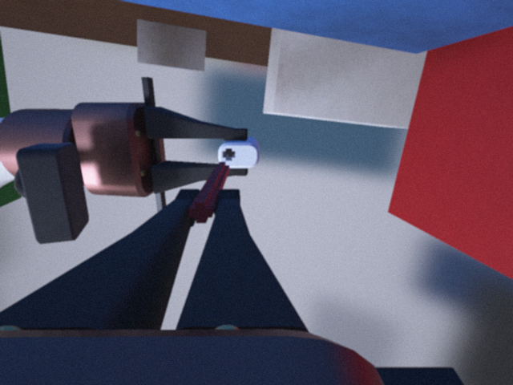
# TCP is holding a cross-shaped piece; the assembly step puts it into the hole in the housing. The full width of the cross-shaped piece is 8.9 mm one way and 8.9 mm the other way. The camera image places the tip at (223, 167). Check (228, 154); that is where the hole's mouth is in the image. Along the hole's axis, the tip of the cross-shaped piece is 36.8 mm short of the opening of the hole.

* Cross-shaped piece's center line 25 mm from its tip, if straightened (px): (218, 177)
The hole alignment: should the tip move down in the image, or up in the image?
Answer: Up
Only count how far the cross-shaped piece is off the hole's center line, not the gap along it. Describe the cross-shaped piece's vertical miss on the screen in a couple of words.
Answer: Too far down
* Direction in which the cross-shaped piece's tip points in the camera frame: [-0.01, -0.31, 0.95]
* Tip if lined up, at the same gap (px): (223, 163)
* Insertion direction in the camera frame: [-0.01, -0.31, 0.95]
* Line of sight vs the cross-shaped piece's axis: 14 degrees
